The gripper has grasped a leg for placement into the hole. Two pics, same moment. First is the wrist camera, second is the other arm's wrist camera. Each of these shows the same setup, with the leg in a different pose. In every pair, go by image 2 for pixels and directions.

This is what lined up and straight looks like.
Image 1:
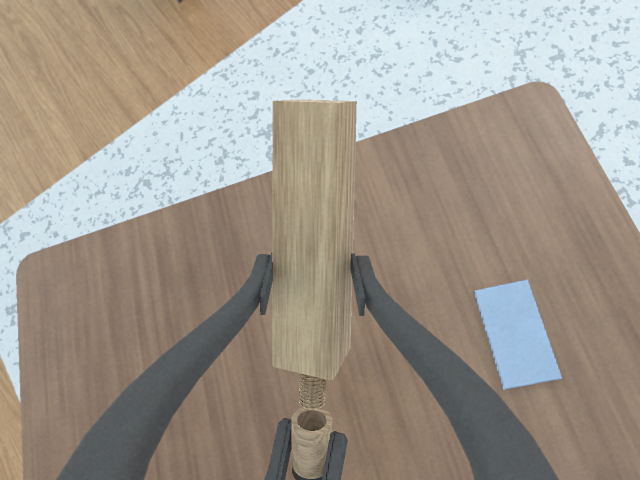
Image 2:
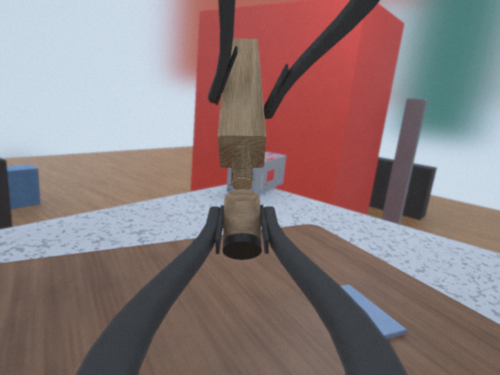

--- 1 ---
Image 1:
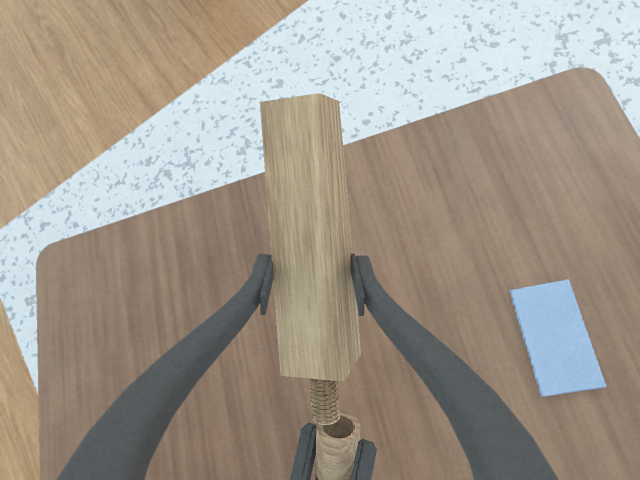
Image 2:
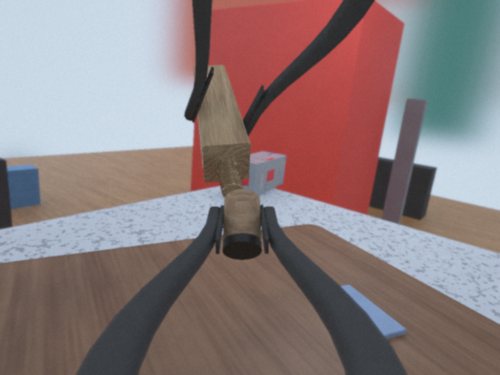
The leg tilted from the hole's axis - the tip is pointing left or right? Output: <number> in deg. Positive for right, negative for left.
+9

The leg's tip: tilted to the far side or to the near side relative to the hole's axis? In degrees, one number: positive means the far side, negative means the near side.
-9

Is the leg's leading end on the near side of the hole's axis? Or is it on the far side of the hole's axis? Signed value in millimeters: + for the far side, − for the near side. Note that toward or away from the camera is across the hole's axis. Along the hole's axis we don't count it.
-1.3

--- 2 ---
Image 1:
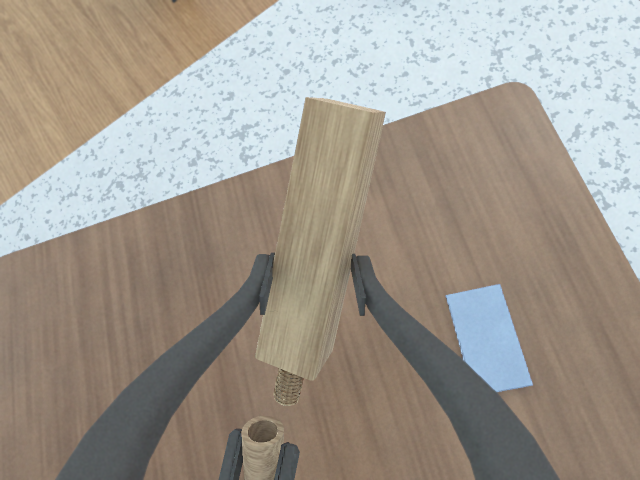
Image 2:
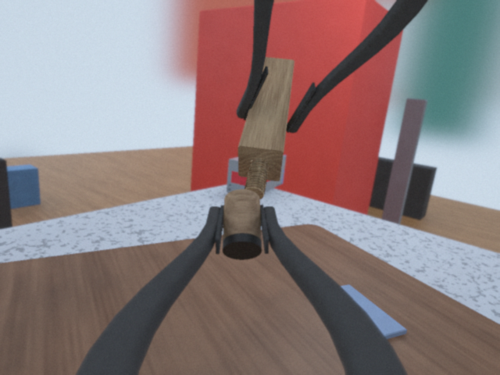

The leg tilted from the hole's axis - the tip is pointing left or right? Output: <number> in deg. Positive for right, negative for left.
-10

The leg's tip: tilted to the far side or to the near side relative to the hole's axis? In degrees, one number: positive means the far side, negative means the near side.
-2

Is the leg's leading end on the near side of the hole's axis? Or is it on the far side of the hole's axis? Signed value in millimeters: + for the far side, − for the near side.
+9.0

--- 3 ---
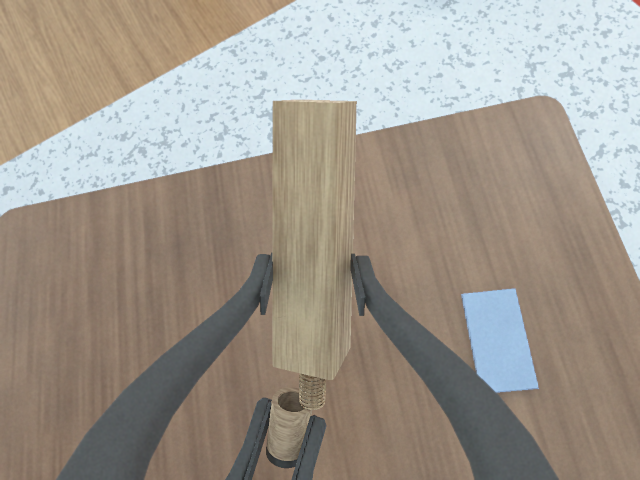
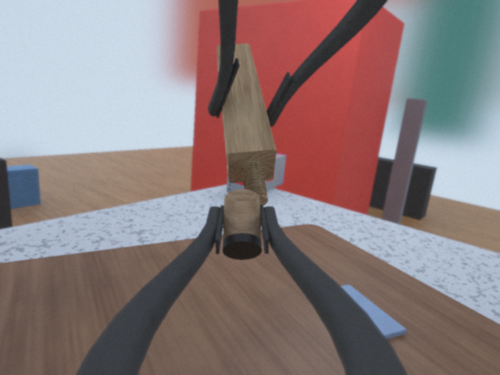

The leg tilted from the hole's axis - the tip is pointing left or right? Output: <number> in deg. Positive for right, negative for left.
+6

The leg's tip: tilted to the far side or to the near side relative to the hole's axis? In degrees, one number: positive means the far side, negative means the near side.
+2

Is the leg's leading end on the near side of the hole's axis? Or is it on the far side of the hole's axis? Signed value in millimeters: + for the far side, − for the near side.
+2.7

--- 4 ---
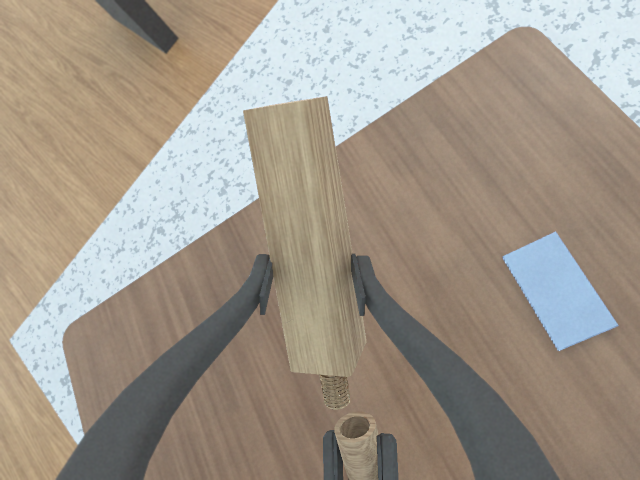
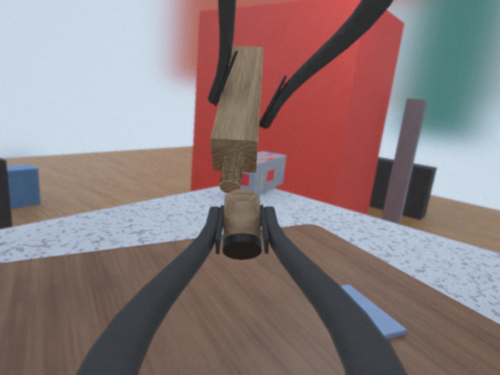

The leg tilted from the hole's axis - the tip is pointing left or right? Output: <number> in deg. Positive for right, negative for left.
-5

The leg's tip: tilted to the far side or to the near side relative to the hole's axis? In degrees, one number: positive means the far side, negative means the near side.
-1

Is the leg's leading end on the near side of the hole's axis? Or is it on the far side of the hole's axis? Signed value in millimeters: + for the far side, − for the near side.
+2.9

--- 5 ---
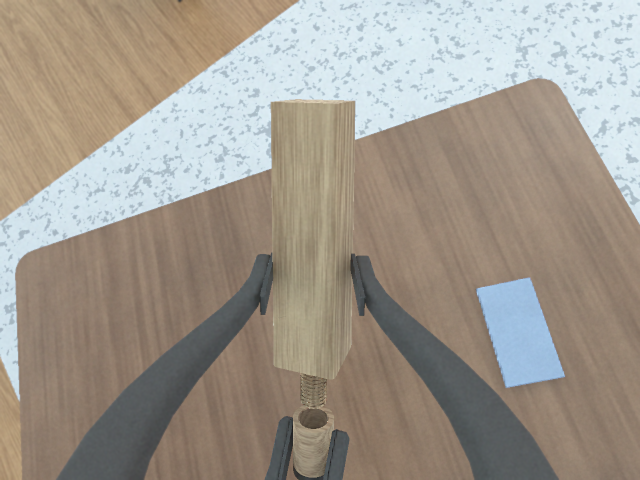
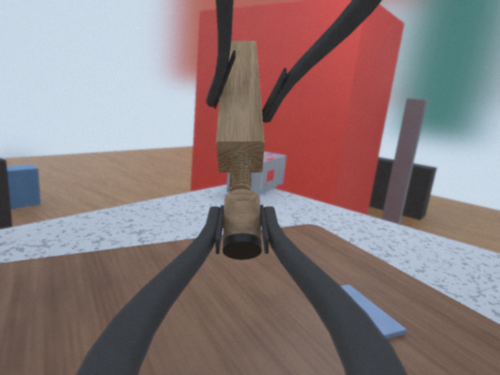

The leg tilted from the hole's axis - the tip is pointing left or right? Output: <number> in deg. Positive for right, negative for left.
0

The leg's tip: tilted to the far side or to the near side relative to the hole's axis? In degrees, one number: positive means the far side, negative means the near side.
+1

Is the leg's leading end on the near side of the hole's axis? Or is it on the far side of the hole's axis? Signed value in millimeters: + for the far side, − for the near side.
+1.8
